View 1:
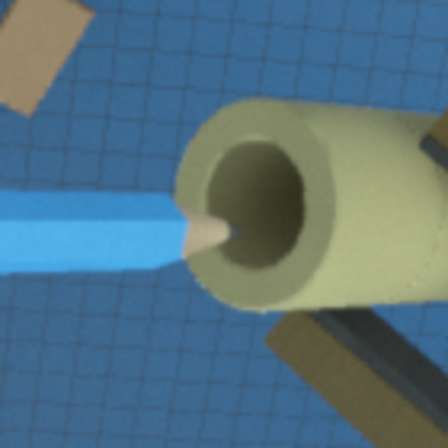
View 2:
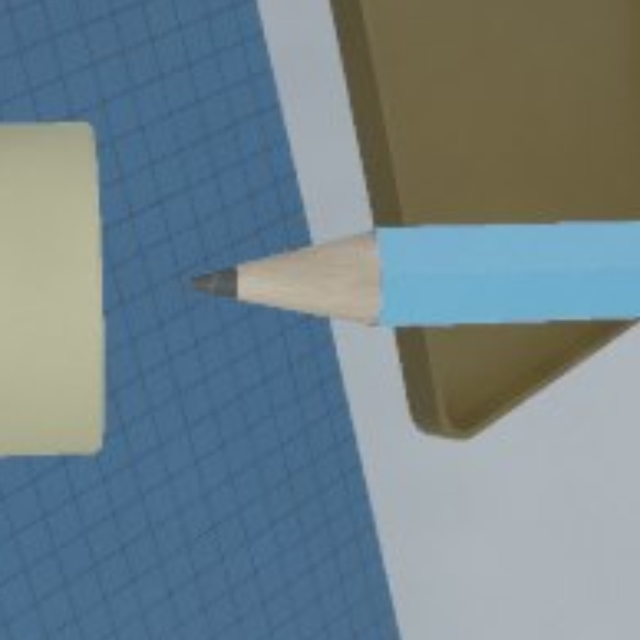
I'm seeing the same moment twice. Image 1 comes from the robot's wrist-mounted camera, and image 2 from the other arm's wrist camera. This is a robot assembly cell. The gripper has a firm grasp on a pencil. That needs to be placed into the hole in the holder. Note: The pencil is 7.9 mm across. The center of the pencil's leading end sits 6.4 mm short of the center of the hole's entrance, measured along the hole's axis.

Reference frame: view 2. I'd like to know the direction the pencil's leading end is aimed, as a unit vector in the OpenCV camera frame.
[-0.99, 0.03, -0.12]
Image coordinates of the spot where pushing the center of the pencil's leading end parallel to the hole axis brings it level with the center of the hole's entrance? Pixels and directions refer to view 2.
(97, 286)
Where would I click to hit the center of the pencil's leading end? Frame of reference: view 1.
(239, 230)
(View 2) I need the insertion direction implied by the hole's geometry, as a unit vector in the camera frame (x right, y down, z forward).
[-0.99, 0.03, -0.12]
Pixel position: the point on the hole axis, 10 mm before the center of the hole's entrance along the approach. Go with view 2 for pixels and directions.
(233, 283)
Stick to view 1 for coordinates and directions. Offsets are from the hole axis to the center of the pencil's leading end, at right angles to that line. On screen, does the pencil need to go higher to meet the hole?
Yes
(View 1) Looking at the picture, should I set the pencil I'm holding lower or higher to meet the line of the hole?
higher
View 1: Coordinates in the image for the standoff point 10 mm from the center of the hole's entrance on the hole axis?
(195, 203)
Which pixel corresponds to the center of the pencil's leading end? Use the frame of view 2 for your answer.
(189, 283)
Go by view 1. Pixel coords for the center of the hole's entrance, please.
(252, 204)
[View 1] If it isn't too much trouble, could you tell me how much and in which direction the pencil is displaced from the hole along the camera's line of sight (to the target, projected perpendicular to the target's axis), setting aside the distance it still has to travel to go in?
3.3 mm toward the camera
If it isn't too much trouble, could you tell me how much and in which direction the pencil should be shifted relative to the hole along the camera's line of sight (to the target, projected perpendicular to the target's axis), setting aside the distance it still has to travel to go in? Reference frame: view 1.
3.3 mm away from the camera
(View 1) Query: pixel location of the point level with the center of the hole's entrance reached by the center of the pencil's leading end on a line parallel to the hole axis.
(275, 230)
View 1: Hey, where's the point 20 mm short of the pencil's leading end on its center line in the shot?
(113, 231)
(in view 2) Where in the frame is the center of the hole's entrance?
(95, 287)
